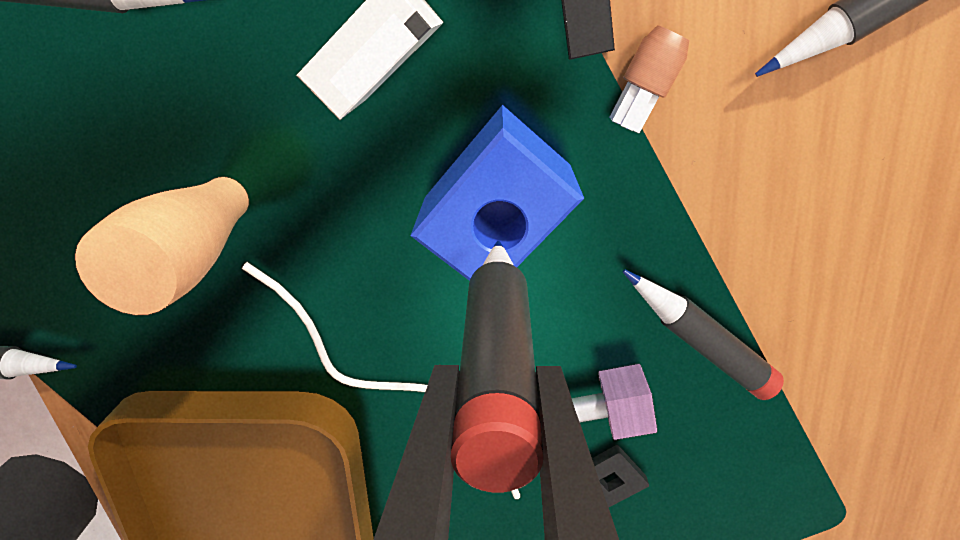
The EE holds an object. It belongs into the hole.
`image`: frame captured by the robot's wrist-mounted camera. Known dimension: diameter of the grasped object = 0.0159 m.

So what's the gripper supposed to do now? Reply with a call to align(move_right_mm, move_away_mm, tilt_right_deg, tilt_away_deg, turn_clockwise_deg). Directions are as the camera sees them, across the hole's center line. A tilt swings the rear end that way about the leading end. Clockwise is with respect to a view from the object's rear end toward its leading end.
align(0.4, 0.9, 0, 0, 0)
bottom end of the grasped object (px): x=498, y=243
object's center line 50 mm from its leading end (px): x=497, y=323
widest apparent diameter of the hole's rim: 53 px
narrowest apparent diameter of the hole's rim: 49 px
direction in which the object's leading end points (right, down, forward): [0.03, -0.43, 0.90]
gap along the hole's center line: 16 mm
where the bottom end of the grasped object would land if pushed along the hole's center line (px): x=498, y=224
